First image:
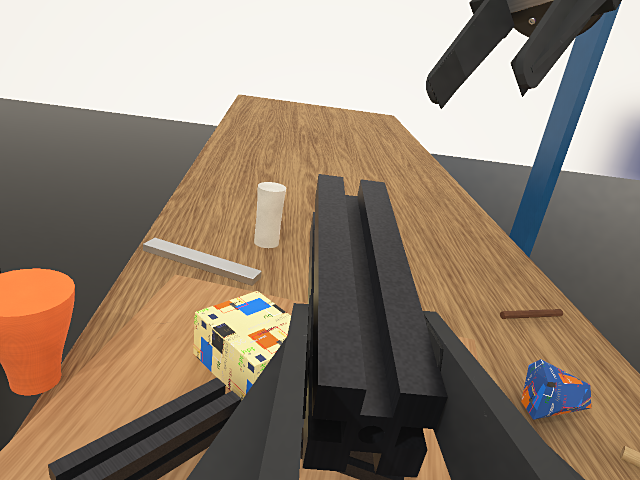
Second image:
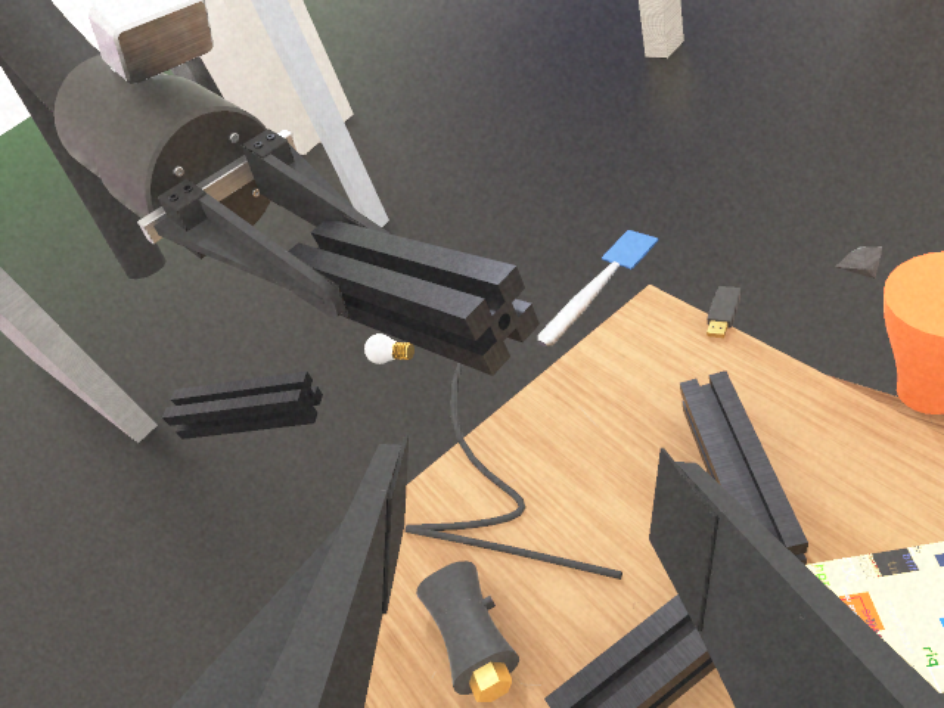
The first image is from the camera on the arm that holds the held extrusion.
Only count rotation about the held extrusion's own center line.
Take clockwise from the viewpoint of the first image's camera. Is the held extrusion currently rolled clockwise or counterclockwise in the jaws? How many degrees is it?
Clockwise, 4 degrees
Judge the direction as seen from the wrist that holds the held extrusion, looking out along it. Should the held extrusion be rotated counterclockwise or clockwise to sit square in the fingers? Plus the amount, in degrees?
Counterclockwise, 4 degrees
